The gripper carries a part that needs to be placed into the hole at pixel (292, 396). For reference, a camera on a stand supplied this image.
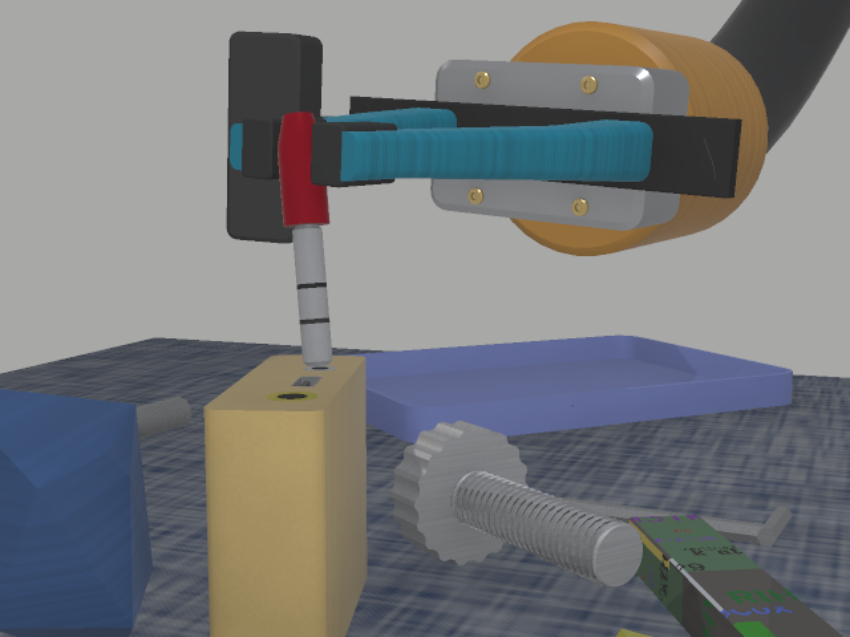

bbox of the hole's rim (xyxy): [277, 393, 307, 399]
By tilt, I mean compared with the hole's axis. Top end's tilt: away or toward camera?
away
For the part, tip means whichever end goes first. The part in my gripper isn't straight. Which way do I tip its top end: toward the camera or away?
Toward the camera.
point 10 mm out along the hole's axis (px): [291, 351]
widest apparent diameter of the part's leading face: 21 px
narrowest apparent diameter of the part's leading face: 1 px
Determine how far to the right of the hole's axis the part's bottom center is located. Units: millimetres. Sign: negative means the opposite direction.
+5.6
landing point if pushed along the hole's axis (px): [318, 400]
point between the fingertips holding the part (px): [290, 151]
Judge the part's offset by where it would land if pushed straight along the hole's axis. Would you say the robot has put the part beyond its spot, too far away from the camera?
No
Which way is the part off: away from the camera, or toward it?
toward
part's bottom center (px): [318, 365]
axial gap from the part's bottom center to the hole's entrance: 7.5 mm
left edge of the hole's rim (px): [277, 396]
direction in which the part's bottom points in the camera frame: [0.08, 1.00, 0.01]
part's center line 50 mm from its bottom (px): [299, 131]
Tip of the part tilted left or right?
Right
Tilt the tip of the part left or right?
Left
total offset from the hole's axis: 7.5 mm
